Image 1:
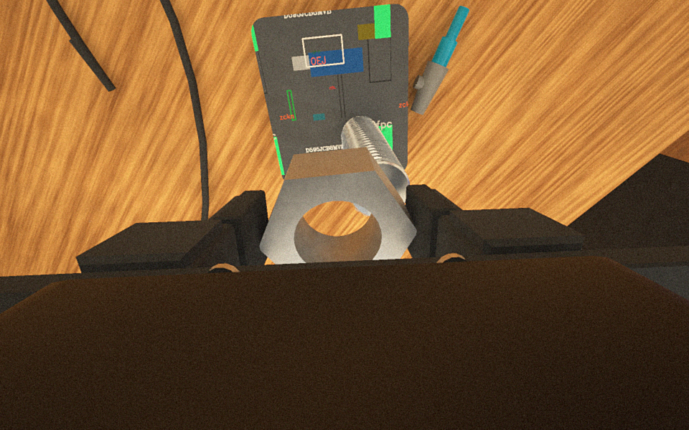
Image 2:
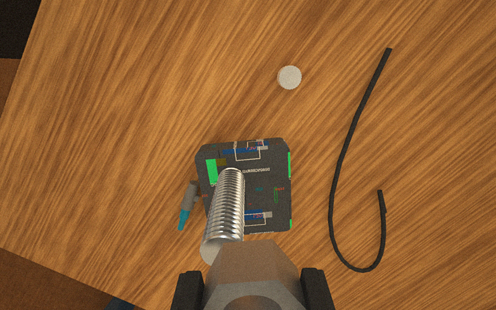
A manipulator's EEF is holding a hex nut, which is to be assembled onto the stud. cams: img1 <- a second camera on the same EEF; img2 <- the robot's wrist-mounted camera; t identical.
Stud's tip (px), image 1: (379, 191)
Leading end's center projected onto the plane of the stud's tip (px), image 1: (336, 192)
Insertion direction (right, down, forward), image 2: [-0.01, -0.37, 0.93]
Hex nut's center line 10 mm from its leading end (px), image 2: (252, 290)
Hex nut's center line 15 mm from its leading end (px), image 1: (337, 229)
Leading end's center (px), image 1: (336, 206)
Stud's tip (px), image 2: (221, 253)
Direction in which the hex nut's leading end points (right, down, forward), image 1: [-0.05, -0.49, 0.87]
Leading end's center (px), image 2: (251, 270)

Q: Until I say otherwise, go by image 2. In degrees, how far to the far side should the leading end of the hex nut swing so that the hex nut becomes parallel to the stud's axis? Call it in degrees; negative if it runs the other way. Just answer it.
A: 0
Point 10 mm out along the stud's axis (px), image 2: (218, 269)
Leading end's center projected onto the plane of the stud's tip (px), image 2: (251, 252)

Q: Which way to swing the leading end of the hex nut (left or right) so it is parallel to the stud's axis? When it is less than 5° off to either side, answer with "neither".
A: neither

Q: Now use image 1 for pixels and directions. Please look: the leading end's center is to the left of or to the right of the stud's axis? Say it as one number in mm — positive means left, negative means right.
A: +15.8

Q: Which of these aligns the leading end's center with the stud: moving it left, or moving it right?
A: Right

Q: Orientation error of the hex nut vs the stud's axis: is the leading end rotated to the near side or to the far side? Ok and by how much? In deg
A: 0°
